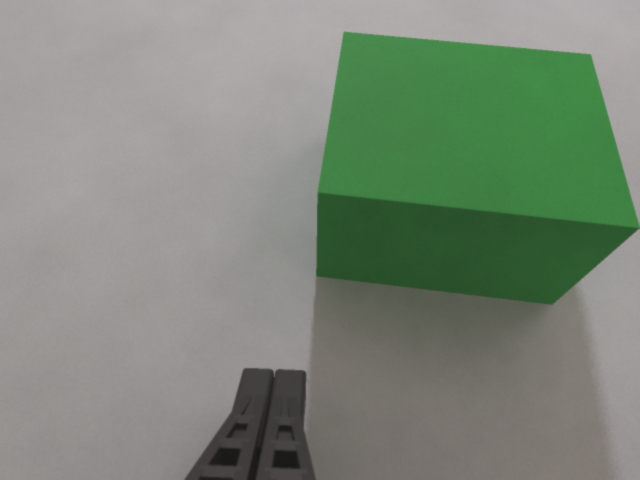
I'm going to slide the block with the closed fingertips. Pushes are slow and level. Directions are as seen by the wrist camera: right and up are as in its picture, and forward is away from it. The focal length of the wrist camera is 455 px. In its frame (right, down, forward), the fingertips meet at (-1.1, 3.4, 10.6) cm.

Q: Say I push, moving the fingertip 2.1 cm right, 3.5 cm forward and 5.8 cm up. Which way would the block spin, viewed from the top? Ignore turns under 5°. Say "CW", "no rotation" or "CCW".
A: CW
